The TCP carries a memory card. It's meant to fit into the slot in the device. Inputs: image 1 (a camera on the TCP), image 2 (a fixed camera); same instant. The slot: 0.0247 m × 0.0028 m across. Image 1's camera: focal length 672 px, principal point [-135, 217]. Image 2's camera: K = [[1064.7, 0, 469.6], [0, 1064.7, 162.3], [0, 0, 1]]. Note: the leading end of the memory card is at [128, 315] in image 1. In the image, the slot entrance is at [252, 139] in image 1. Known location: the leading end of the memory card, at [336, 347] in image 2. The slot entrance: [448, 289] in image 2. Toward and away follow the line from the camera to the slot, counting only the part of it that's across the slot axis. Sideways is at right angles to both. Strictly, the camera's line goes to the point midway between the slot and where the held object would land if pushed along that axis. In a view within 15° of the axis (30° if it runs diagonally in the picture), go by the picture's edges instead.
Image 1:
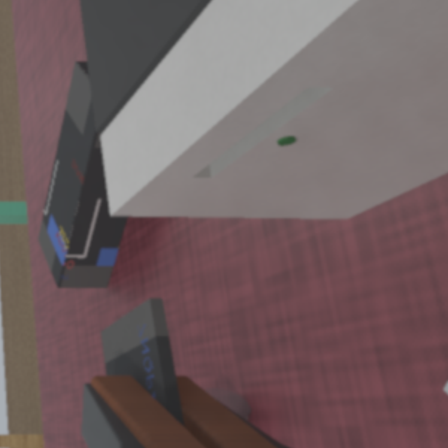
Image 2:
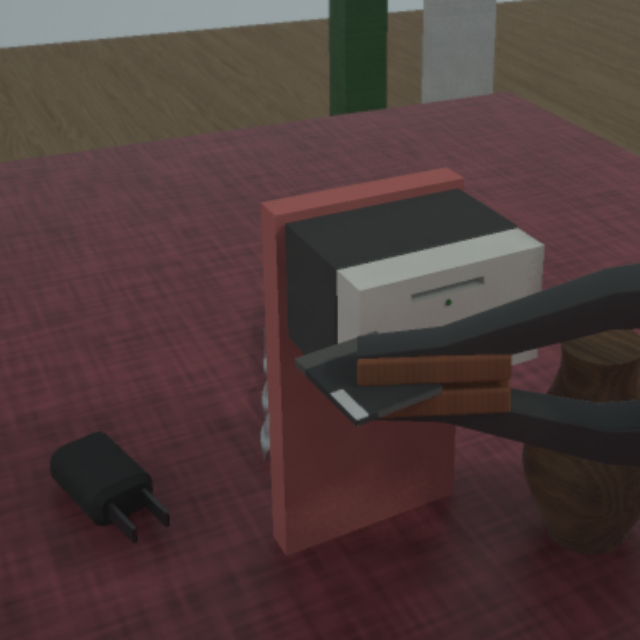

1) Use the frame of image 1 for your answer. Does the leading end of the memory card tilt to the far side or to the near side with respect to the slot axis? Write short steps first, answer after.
If it were straight, the memory card would be seen about 80° from end-on
It's seen about 77° from end-on
Its tail end leans 80 - 77 = 3° to the near side, so its leading end points to the far side
Answer: far side
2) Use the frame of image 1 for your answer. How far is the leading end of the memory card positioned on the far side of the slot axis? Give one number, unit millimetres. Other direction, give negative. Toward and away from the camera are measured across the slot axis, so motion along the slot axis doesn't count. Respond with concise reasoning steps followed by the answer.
Image 1: leading end at [128, 315], slot at [252, 139]
Image 2: leading end at [336, 347], slot at [448, 289]
Let g be the gap along the axis, d the offset away from image 1's camera, and s the offset to the right in image 1
s ≈ -19.8 mm
In image 1 it looks 26.0 mm out along the axis: 0.93 g + 0.38 d + 0.04 s = 26.0
In image 2 it looks 29.9 mm across the axis (down is positive): 0.95 d + 0.3 s = 29.9
Solving: g = 13.4 mm, d = 37.7 mm
Answer: 37.7
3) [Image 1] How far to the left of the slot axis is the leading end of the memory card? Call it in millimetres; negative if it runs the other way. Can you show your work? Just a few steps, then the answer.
Leading end at [128, 315], slot at [252, 139]
Gap along the axis ≈ 13.7 mm
Pushed straight in, it lands at [119, 241]
Its miss has a component of 142.7 px left
Scale that way ≈ 7.21 px/mm
Offset = 142.7 / 7.21 = 19.8 mm
Answer: 19.8
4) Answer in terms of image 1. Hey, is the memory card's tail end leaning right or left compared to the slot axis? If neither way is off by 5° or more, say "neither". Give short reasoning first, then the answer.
Leading end at [128, 315]
10 mm back along its center line: [137, 373]
If it were straight, that would be at [136, 374]
The difference has a component of 1.5 px right
At about 6.26 px/mm, that's 1.5 / 6.26 = 0.2 mm
Its tail end leans asin(0.2 / 10) = 1° that way, so its leading end points left
Answer: neither
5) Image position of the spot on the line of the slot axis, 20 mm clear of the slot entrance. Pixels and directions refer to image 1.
[286, 299]
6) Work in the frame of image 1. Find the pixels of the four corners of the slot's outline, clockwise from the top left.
[192, 177], [307, 87], [333, 87], [211, 177]
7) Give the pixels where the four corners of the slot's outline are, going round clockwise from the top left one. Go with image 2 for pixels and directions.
[411, 294], [484, 275], [483, 284], [411, 303]
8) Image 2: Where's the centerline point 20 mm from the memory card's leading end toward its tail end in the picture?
[375, 382]
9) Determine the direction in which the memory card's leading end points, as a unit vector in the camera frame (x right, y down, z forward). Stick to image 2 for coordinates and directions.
[-0.58, -0.31, 0.76]
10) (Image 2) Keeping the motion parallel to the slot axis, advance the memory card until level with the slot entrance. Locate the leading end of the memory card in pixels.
[314, 324]
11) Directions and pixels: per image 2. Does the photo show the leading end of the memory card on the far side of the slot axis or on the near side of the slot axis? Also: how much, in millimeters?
27.8 mm to the near side
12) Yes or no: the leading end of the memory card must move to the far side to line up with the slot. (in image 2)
yes
